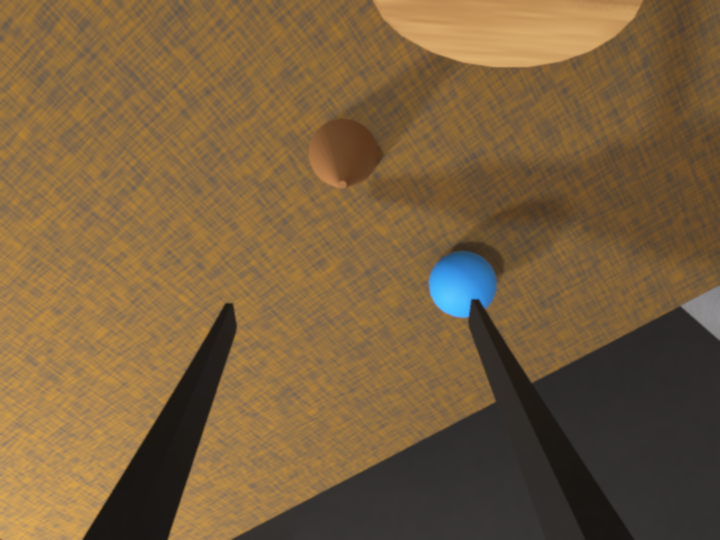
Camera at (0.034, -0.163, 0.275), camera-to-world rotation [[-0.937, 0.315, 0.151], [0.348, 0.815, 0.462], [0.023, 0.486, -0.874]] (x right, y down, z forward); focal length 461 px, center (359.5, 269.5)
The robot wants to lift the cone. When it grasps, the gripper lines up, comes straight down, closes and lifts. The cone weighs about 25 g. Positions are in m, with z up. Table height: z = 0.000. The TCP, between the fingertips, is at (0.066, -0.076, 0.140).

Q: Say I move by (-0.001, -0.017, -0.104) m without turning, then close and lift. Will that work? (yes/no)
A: yes

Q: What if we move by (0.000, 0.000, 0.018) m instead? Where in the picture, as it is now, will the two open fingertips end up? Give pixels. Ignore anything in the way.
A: (222, 347) and (482, 343)
